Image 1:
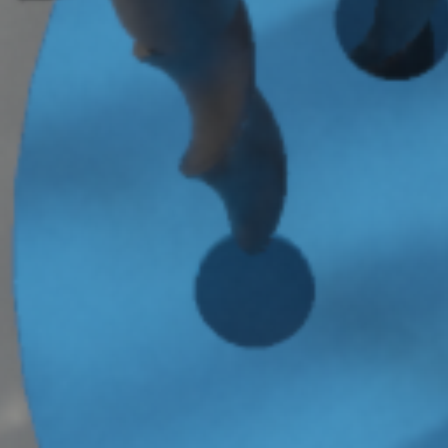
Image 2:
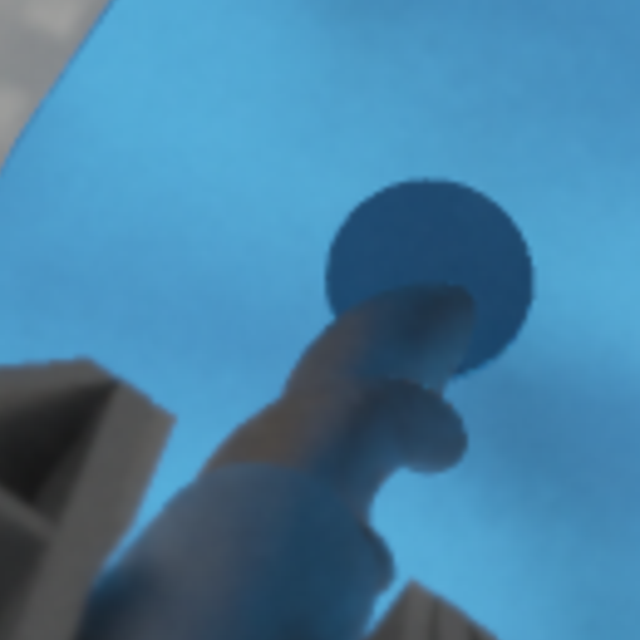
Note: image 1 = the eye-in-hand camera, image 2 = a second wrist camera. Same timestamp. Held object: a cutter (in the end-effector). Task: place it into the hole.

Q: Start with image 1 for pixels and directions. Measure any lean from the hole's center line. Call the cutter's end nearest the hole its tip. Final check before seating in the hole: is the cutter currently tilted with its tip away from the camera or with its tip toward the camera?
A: It is tilted with its tip 2° away from the camera.
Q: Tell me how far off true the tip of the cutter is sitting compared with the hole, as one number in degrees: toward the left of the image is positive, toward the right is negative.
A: -6°
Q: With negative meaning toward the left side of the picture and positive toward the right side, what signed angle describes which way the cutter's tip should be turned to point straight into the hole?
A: -6°
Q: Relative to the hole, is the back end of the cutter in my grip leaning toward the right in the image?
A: No
